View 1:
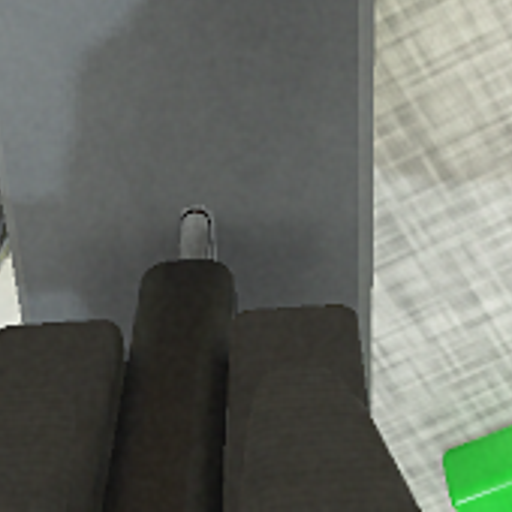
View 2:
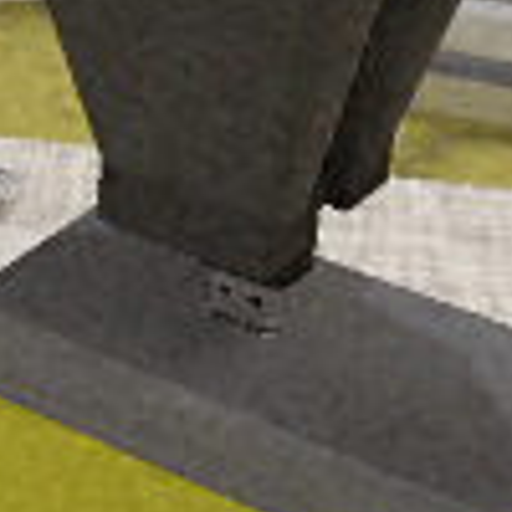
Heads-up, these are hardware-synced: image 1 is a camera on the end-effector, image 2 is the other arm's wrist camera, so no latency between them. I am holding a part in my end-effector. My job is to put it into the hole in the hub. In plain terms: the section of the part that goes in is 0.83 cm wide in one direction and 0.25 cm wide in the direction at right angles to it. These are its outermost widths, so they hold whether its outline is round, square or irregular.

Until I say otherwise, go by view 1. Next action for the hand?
It's lined up and straight, so push it straight in.

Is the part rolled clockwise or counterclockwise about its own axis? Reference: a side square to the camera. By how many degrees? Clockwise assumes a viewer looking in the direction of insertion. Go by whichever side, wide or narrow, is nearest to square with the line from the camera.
counterclockwise, 8°
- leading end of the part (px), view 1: (197, 244)
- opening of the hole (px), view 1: (197, 243)
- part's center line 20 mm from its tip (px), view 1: (174, 483)
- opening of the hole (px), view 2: (242, 317)
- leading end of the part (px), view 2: (243, 316)
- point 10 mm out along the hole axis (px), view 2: (251, 237)
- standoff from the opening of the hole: 0.2 mm
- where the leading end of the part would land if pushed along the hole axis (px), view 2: (242, 317)
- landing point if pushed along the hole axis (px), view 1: (197, 243)

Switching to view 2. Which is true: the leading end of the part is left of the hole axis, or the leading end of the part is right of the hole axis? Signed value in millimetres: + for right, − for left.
0.0
